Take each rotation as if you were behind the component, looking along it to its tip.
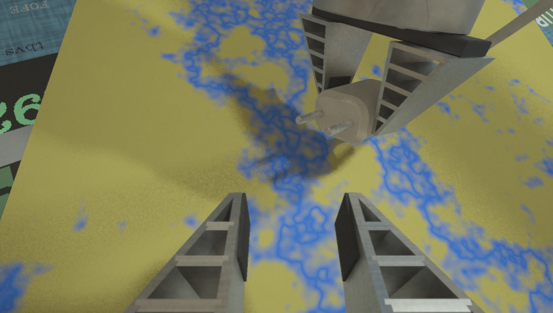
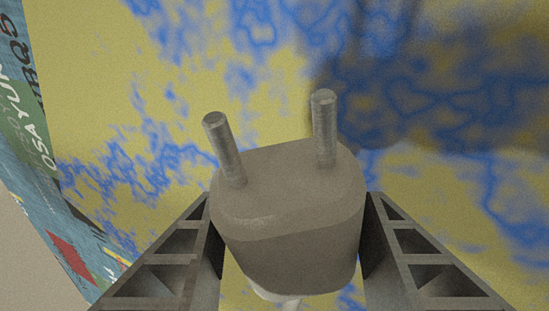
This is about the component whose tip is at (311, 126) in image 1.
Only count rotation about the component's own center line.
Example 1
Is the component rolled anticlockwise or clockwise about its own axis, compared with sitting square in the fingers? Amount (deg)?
8 degrees clockwise
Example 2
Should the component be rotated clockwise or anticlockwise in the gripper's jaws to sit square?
anticlockwise
